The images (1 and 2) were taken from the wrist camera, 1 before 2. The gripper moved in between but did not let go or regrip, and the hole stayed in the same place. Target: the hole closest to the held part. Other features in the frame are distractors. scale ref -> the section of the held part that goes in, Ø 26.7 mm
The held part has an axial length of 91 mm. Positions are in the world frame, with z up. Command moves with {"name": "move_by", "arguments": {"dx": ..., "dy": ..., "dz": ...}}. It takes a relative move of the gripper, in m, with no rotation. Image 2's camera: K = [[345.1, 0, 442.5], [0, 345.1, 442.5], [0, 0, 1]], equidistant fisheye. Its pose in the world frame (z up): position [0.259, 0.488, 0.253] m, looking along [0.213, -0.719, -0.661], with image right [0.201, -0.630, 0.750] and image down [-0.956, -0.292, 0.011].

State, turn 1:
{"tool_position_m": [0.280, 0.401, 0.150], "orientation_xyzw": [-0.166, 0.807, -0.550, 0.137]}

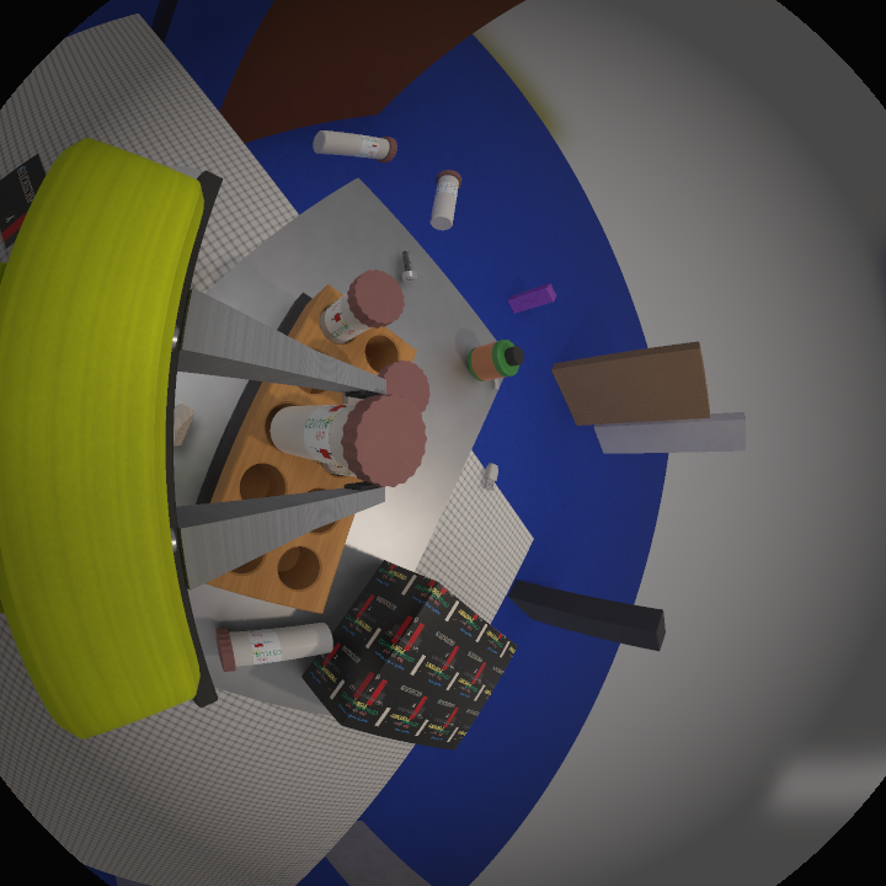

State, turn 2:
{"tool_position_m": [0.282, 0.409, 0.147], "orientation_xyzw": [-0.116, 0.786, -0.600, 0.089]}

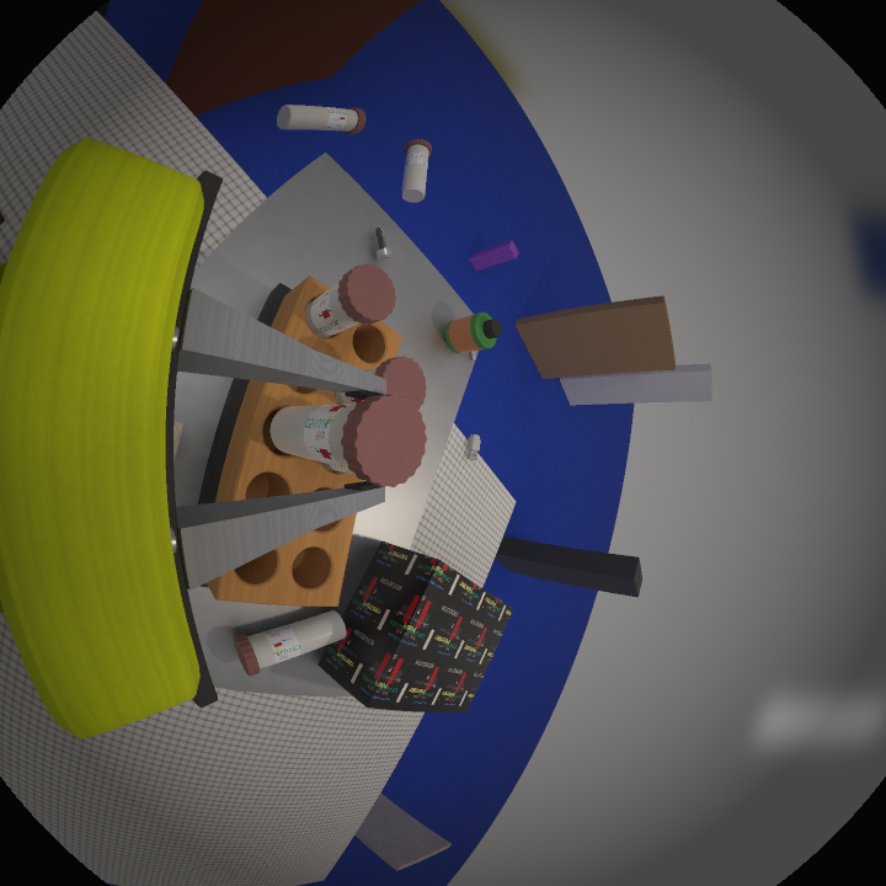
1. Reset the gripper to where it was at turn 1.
{"name": "move_by", "arguments": {"dx": -0.002, "dy": -0.008, "dz": 0.003}}
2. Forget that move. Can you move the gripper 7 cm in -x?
{"name": "move_by", "arguments": {"dx": -0.070, "dy": 0.000, "dz": 0.000}}
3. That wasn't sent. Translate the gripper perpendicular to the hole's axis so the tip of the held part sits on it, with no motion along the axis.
{"name": "move_by", "arguments": {"dx": -0.001, "dy": 0.000, "dz": 0.000}}
